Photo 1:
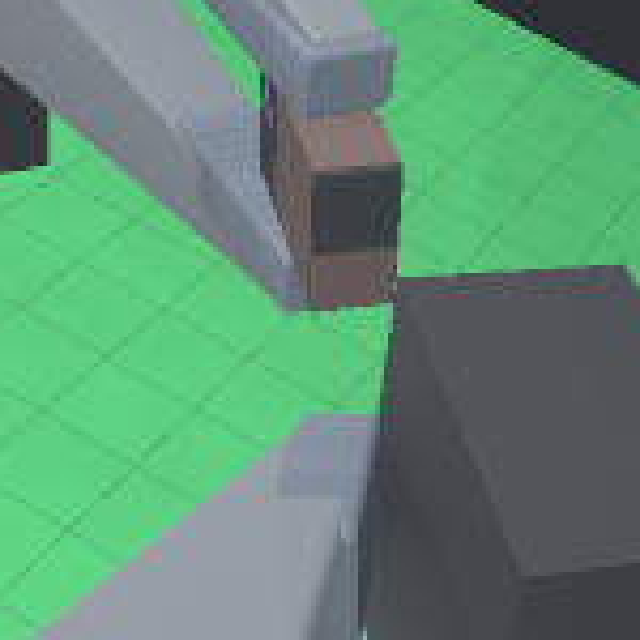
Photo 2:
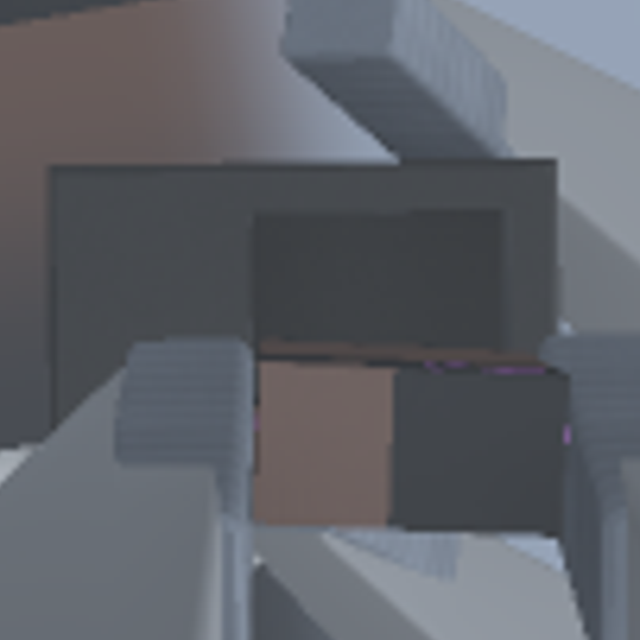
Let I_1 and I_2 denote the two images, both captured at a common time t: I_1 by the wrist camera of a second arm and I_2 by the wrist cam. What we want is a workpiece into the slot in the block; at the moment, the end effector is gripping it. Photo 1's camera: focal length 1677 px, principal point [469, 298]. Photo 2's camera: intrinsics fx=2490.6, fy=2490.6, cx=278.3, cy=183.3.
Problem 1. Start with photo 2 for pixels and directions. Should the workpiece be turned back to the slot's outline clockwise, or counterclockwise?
counterclockwise
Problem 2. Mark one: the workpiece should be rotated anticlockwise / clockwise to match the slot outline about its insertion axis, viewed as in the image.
anticlockwise
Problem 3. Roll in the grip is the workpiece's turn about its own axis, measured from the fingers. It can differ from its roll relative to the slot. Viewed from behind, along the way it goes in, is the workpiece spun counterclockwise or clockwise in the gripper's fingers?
clockwise
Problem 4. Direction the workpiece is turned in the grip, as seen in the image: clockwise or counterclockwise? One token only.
clockwise
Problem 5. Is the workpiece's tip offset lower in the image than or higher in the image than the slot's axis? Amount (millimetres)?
Lower, 7.7 mm
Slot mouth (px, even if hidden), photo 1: [497, 382]
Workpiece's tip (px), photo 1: [356, 243]
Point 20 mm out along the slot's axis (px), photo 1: [438, 253]
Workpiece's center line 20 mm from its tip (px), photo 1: [313, 135]
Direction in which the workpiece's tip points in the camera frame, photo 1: [0.29, 0.61, -0.74]
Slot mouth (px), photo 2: [380, 286]
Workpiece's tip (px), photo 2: [390, 412]
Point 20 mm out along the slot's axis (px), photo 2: [391, 293]
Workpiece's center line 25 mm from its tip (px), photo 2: [407, 446]
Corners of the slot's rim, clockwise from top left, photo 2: [248, 212], [510, 208], [513, 360], [251, 364]
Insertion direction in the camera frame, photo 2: [0.01, 0.02, 1.00]
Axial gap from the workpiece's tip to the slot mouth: 23.0 mm
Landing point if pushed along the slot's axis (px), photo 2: [377, 389]
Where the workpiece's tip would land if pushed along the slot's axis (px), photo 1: [416, 392]
